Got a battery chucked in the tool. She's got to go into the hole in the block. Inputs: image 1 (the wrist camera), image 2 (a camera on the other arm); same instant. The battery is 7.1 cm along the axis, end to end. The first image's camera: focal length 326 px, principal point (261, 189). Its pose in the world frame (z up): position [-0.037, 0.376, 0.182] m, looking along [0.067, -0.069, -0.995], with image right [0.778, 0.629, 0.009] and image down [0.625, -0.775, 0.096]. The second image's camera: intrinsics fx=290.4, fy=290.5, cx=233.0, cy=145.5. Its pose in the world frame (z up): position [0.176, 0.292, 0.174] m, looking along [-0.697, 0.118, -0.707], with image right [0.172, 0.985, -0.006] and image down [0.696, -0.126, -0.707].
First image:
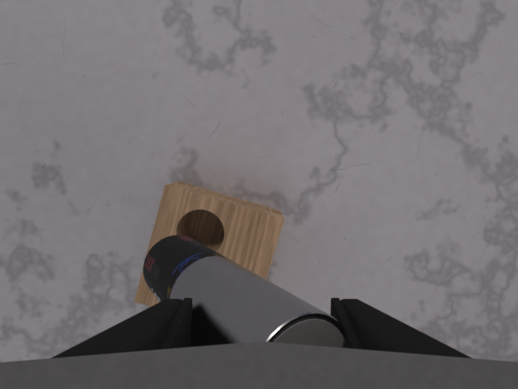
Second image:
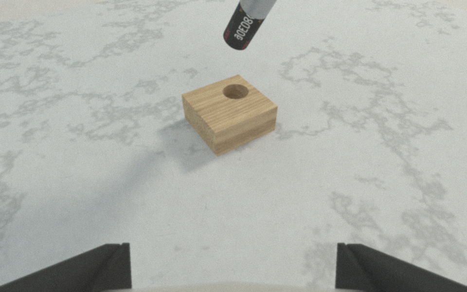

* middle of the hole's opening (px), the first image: (200, 233)
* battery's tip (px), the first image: (175, 265)
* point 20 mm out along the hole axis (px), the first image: (191, 244)
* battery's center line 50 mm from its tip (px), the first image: (243, 326)
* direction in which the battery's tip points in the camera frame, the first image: [-0.51, -0.05, 0.86]
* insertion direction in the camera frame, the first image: [-0.01, -0.10, 1.00]
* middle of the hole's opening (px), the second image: (235, 91)
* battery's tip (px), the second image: (235, 39)
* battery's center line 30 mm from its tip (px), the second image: (253, 9)
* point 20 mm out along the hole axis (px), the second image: (235, 71)
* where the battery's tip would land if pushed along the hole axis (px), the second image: (235, 91)
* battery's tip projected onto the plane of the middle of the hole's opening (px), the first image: (200, 233)
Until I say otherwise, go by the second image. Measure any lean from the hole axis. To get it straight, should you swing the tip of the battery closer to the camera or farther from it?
closer
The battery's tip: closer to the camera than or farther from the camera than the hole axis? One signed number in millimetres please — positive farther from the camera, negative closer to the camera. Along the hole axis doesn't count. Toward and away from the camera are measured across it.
0.0
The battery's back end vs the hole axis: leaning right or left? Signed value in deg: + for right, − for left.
24
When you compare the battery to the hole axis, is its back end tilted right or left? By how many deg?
right, 24 degrees
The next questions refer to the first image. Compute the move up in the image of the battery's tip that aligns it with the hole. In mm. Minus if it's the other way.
0.0
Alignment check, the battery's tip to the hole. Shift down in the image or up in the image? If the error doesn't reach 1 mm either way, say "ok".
ok
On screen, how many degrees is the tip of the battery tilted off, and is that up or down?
2°, down
